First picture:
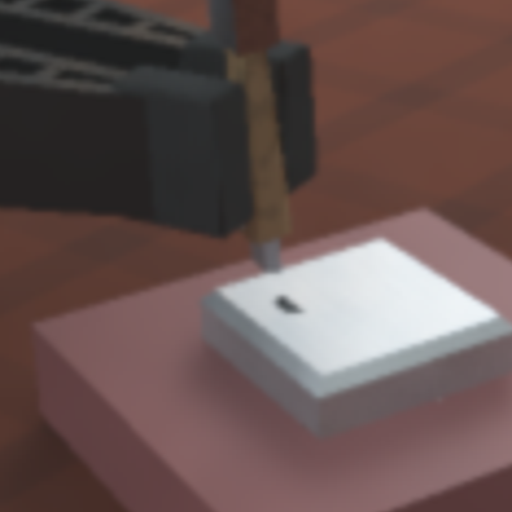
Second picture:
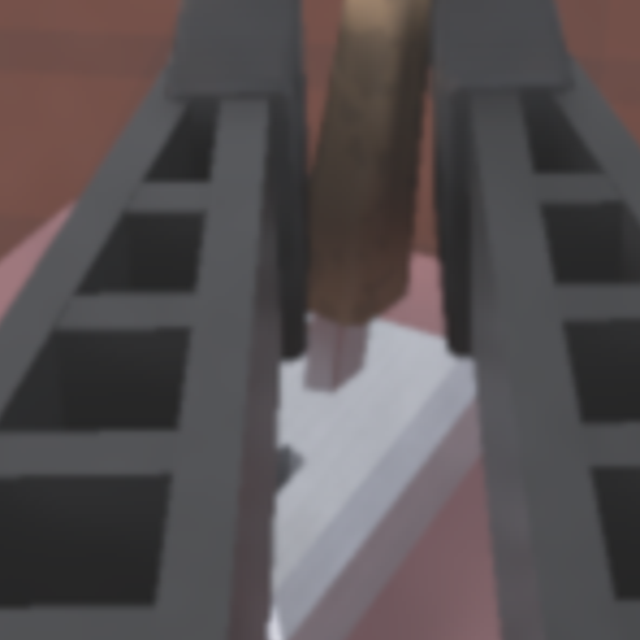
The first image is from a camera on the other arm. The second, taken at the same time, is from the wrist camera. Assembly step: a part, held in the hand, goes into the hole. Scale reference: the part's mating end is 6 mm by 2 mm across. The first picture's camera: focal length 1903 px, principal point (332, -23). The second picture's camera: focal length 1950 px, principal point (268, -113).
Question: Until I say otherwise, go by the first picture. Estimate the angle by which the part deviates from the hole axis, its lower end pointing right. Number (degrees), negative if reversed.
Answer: 1

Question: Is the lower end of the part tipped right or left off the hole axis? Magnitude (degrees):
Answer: 1° right

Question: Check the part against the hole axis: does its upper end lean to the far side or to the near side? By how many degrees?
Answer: 10° to the near side

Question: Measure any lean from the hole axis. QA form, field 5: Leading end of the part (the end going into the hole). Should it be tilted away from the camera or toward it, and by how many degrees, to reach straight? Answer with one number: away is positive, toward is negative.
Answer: -10°

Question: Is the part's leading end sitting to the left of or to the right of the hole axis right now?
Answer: left

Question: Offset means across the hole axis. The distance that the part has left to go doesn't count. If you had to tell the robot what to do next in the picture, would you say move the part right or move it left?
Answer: I'd say move it right.

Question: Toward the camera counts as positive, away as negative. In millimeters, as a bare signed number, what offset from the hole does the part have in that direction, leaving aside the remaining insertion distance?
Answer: 3.6

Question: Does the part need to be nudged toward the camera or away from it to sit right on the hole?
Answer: Away from it

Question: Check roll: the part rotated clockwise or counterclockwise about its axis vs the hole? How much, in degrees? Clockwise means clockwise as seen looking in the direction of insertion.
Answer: 2° clockwise

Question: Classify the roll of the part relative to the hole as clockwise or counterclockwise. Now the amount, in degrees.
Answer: 2° clockwise
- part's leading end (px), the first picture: (265, 264)
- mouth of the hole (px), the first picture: (286, 305)
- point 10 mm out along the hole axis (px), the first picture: (282, 236)
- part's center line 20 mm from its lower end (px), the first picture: (253, 132)
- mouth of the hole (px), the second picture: (275, 474)
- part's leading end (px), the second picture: (336, 376)
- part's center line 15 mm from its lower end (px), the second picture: (366, 168)
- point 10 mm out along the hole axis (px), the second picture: (269, 350)
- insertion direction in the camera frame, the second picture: [0.05, 0.93, 0.38]
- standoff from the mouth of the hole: 7.9 mm
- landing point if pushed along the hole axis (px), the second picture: (340, 474)
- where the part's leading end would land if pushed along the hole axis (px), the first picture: (268, 319)

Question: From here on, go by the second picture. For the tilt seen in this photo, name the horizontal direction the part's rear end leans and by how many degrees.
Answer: Right, 9°
